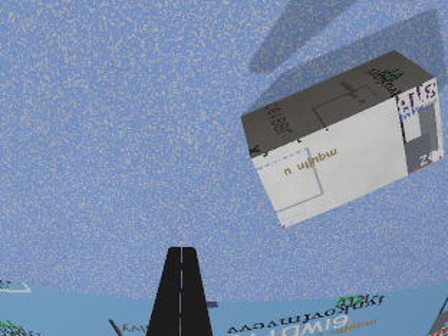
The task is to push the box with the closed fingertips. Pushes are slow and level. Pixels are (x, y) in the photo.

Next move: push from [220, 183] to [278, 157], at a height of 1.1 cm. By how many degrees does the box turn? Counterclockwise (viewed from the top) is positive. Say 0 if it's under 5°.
0
